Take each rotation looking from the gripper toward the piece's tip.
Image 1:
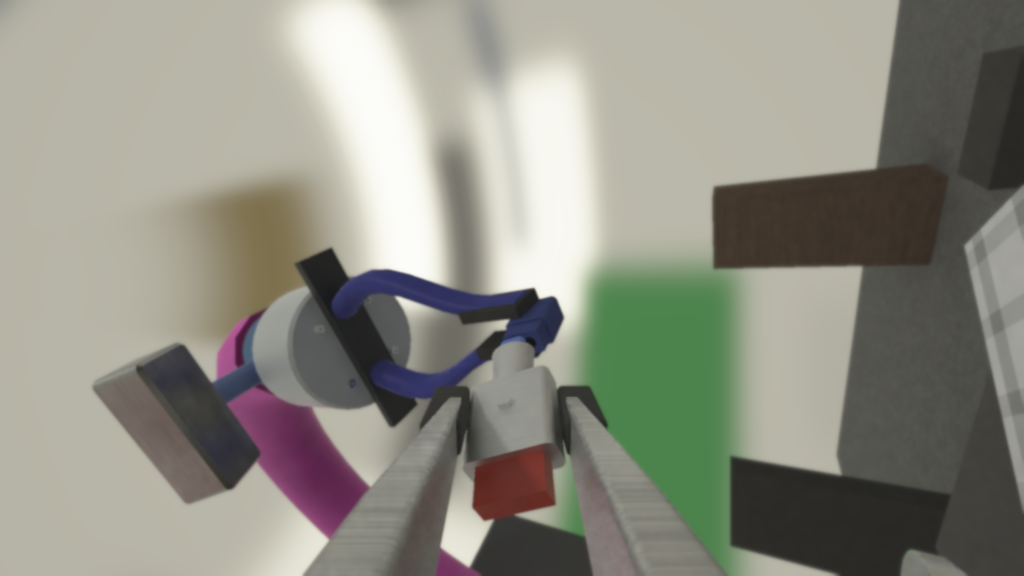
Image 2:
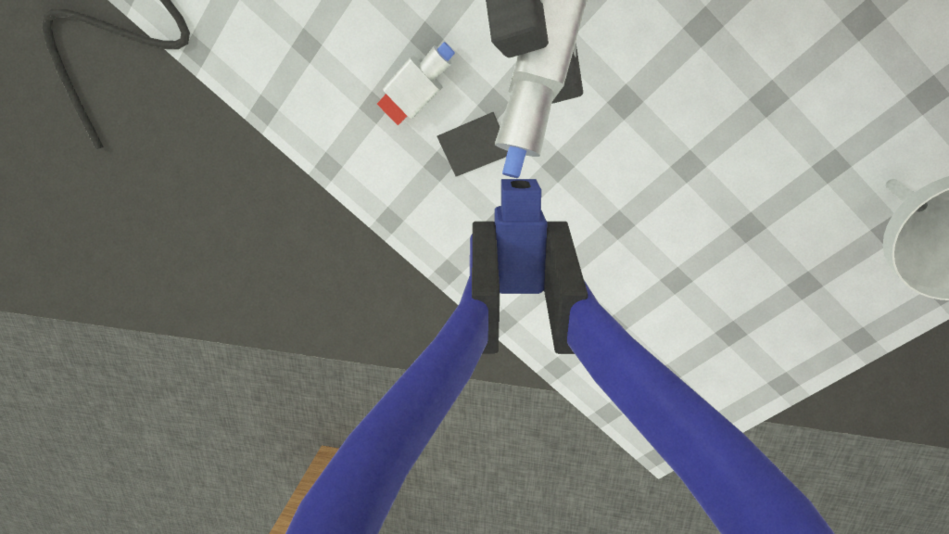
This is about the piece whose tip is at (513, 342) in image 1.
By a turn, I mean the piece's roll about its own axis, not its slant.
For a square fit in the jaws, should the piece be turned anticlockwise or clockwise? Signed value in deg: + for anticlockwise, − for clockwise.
-23
